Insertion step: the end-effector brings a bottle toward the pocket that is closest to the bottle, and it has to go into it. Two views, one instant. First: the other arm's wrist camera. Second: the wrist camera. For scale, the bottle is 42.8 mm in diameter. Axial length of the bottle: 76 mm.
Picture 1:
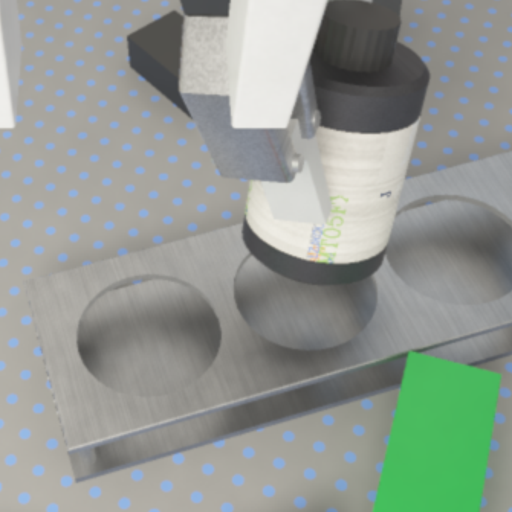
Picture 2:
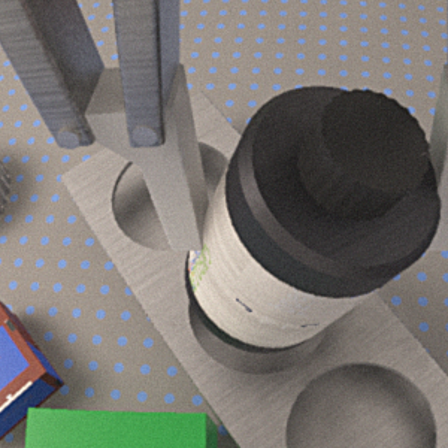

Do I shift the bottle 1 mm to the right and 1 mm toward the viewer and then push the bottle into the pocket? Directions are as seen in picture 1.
No. That move goes the wrong way. Swing the bottle's top 6° to the left and 18° toward the viewer, pivoting on its leading end. Shift the bottle 1 mm to the left and 1 mm toward the viewer. Then guide it straight in.
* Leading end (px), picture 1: (311, 247)
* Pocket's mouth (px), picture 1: (304, 289)
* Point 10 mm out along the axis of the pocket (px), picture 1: (306, 270)
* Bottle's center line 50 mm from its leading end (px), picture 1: (342, 100)
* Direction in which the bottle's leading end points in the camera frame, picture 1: [-0.09, 0.86, 0.50]
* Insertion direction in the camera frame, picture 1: [0.08, 0.68, 0.73]
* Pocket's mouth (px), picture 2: (259, 304)
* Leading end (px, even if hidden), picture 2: (258, 280)
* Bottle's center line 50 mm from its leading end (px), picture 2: (323, 202)
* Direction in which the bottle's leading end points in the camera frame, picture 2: [-0.35, 0.34, 0.87]
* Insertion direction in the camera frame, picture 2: [-0.02, 0.41, 0.91]
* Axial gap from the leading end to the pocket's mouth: 21 mm
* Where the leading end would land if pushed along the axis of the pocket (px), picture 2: (262, 306)
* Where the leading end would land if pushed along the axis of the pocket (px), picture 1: (308, 287)

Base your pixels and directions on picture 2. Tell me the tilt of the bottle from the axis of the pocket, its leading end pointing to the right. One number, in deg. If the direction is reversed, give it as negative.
-18
